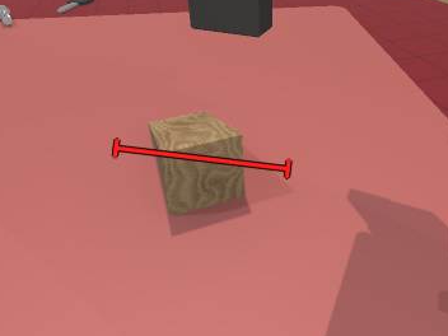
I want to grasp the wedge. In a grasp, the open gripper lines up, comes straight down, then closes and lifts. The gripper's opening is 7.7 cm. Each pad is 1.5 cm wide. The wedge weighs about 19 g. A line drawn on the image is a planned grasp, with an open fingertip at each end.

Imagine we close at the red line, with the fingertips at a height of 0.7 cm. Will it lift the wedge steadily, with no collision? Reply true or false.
true
